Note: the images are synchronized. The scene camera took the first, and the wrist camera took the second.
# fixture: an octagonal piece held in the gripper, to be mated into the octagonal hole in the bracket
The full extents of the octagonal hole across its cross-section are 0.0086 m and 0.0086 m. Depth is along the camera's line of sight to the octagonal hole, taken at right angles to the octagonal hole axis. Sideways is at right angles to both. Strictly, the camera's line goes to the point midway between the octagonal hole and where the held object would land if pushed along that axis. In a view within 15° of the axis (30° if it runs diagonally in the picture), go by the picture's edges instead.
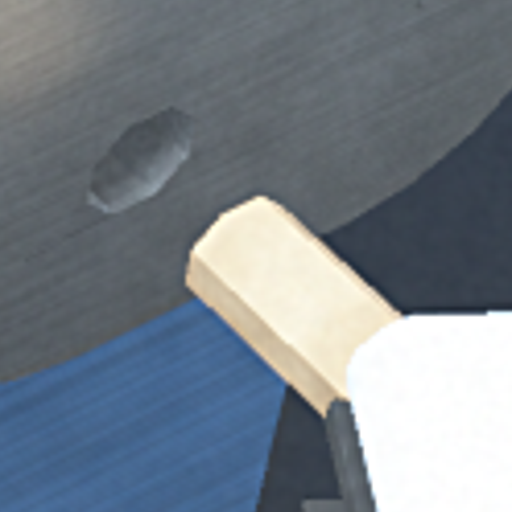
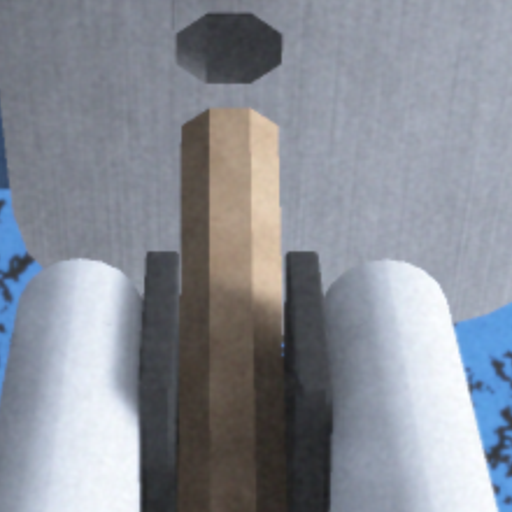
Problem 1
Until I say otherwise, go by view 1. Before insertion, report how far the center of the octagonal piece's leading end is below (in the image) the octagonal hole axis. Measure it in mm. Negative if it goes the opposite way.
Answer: 0
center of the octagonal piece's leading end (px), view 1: [233, 244]
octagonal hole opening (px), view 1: [141, 160]
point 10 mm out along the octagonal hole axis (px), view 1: [241, 255]
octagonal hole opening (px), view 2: [228, 49]
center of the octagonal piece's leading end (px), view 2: [229, 138]
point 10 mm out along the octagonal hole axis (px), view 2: [229, 146]
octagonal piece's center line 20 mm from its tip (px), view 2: [230, 352]
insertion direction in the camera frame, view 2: [0.01, -0.83, 0.56]
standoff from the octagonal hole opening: 9 mm
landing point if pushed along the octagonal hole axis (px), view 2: [228, 51]
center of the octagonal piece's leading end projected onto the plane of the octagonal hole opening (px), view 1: [144, 159]
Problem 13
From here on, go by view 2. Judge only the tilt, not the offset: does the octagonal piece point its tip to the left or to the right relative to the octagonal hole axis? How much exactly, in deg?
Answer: 0 deg
